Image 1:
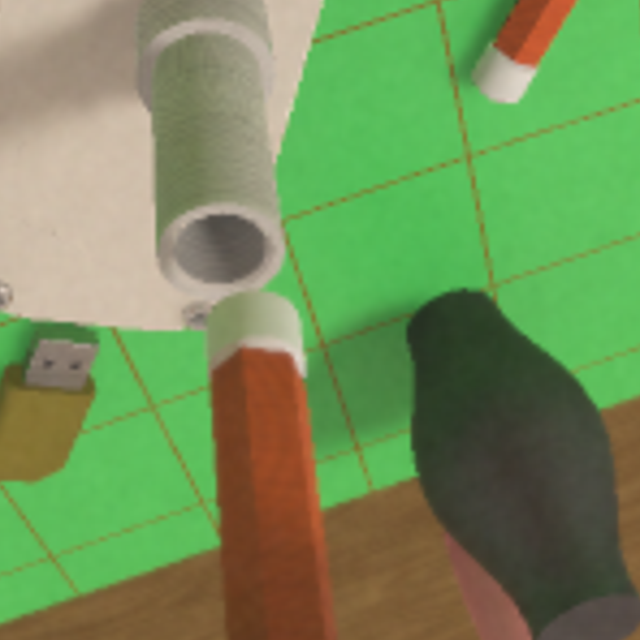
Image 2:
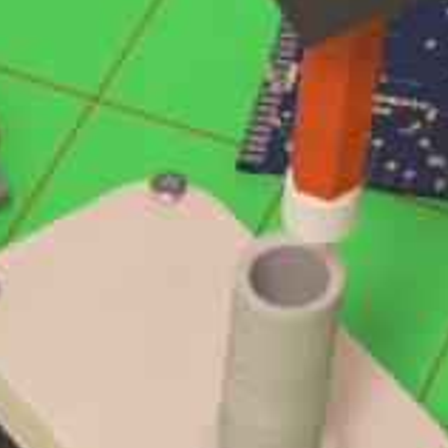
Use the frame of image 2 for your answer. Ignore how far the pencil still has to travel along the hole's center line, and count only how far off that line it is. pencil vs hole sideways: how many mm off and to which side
2.7 mm, right

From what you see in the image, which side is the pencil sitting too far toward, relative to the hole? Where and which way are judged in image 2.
The right

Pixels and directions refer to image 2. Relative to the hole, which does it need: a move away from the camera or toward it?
away

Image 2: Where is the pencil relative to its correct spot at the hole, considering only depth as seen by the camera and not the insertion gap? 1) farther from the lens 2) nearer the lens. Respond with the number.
2
